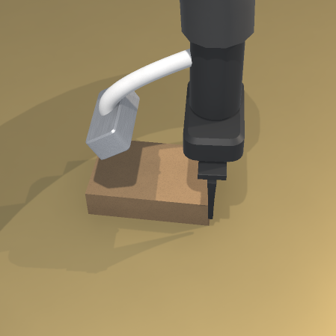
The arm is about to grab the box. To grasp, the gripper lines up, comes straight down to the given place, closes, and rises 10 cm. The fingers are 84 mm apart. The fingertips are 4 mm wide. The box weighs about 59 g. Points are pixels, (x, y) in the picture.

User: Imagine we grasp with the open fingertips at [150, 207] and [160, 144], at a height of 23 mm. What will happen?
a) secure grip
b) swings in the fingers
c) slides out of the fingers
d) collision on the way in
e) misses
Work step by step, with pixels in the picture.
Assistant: Way in: clear.
The fingers overlap it by 5 mm from their tips.
Width at the pads: 74 mm
Once gripped, the pads press on it head-on.
Weight: about 59 g
Center of mass: [154, 180], 2 mm horizontally from the middle of where it's gripped
The pads can hold that.
Answer: a
